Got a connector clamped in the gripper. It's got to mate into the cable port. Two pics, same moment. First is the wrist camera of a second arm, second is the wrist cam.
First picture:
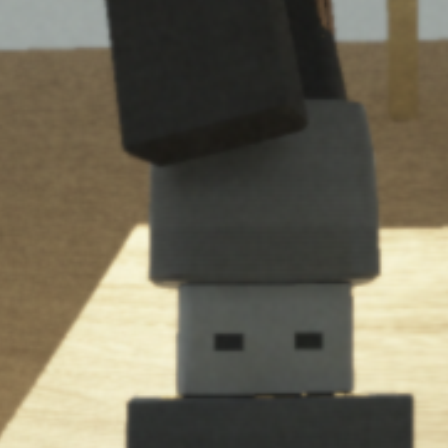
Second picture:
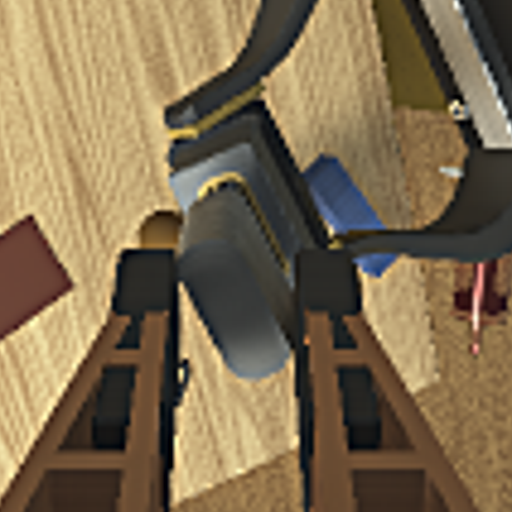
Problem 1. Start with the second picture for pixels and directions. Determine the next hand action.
It's lined up and straight, so slide it straight in.

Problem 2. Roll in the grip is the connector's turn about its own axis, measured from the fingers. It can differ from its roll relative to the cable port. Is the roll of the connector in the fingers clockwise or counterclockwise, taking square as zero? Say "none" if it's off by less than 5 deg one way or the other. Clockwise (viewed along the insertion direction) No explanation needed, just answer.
counterclockwise
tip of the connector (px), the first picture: (264, 395)
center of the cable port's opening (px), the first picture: (264, 397)
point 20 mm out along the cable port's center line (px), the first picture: (264, 212)
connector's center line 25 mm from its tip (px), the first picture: (262, 166)
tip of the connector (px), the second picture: (245, 232)
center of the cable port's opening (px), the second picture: (244, 232)
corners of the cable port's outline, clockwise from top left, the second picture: (201, 191), (236, 175), (286, 273), (251, 287)
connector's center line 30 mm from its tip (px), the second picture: (234, 308)
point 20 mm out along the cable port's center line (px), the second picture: (237, 280)
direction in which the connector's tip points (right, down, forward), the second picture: [0.06, -0.44, 0.90]
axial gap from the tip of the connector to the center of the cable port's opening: 0 mm
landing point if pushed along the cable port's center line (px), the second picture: (245, 232)
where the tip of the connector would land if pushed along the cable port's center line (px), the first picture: (264, 397)
